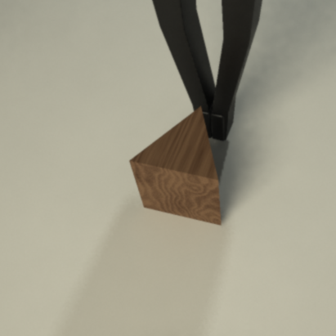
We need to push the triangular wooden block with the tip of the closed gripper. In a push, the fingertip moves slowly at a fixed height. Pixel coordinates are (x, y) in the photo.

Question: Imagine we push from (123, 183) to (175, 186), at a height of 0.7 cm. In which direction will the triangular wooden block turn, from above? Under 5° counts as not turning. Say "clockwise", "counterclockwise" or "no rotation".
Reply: counterclockwise
